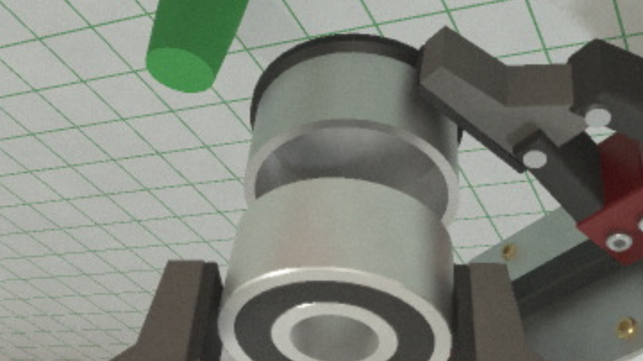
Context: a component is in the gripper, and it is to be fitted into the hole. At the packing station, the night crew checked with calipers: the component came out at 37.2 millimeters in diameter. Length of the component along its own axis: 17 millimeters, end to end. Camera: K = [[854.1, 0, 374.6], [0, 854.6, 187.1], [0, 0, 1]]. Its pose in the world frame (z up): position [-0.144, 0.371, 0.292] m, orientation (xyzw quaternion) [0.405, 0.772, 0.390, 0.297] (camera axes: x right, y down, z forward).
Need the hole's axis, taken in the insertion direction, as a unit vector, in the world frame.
[0.21, 0.00, -0.98]

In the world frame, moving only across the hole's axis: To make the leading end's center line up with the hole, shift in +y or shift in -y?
+y

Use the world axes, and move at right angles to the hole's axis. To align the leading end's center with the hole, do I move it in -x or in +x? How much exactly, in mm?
+x, 8 mm

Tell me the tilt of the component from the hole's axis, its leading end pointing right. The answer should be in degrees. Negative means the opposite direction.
1

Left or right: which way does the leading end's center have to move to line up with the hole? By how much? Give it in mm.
right, 1 mm

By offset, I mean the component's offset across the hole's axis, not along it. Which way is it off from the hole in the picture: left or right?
Left

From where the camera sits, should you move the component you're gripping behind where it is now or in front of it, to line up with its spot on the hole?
Behind

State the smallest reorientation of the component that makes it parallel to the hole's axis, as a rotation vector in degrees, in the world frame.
[-1, -1, 0]
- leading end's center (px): (344,251)
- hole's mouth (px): (351,197)
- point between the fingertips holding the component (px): (338,286)
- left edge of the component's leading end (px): (235,241)
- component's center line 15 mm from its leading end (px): (335,326)
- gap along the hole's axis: 21 mm
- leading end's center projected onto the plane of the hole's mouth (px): (350,163)
